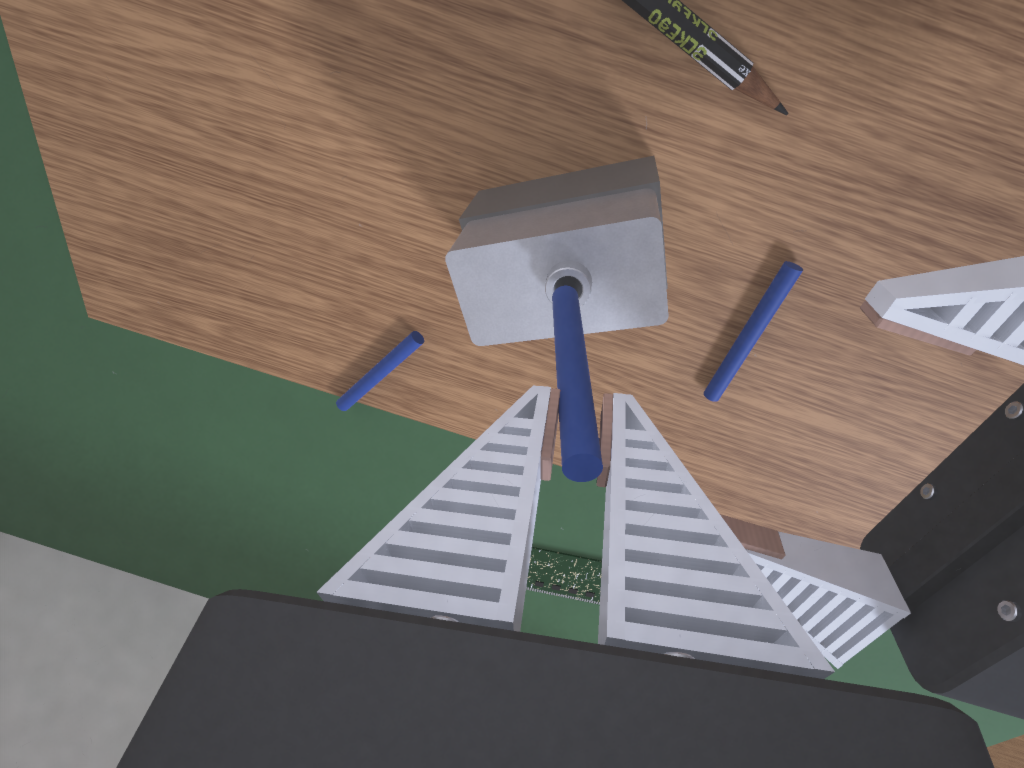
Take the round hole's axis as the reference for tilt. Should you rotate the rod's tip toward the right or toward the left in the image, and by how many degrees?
Toward the right, 7.4°

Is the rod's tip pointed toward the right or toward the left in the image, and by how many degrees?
Toward the left, 7.4°
